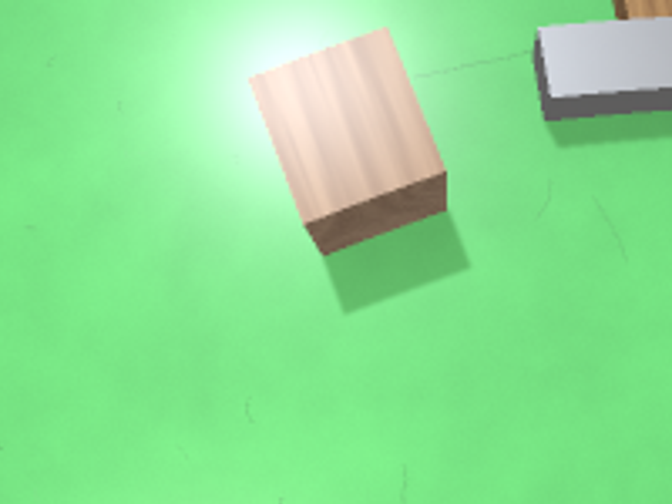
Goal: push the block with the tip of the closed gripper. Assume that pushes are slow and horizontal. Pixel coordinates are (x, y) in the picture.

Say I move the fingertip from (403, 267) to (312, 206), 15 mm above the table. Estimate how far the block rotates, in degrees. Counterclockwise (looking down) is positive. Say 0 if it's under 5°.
-31
